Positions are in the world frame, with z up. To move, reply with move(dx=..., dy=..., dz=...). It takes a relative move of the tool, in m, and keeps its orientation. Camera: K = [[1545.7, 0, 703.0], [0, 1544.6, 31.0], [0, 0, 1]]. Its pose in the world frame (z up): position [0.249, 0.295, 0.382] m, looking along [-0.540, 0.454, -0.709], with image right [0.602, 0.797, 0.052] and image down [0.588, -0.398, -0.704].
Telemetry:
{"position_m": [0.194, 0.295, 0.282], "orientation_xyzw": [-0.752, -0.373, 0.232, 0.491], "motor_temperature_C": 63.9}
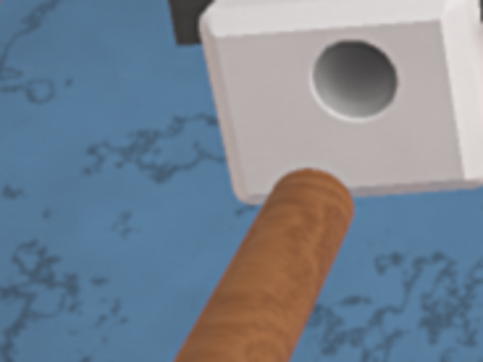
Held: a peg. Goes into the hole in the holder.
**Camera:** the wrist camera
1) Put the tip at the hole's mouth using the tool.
move(dx=-0.018, dy=0.013, dz=-0.007)
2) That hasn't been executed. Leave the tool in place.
move(dx=0.000, dy=0.000, dz=0.000)
